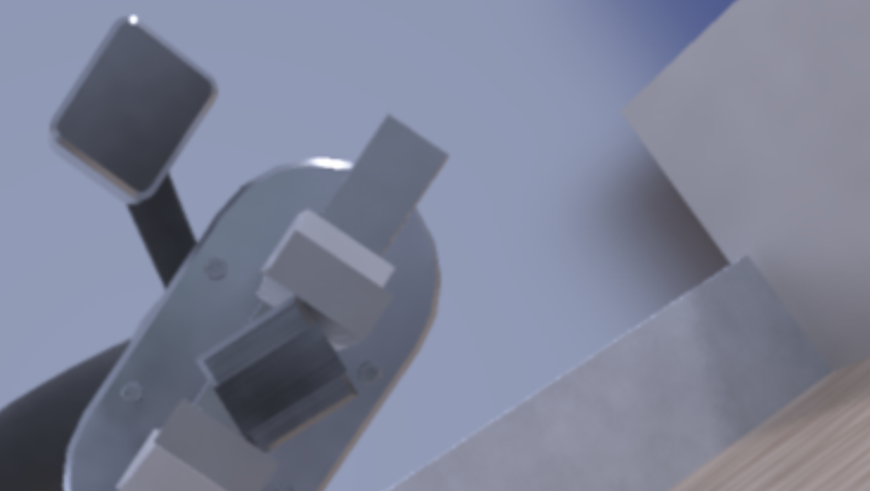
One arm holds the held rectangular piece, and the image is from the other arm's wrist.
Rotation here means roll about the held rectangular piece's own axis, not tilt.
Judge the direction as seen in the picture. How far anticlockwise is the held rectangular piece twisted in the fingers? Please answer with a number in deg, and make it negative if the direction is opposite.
-24
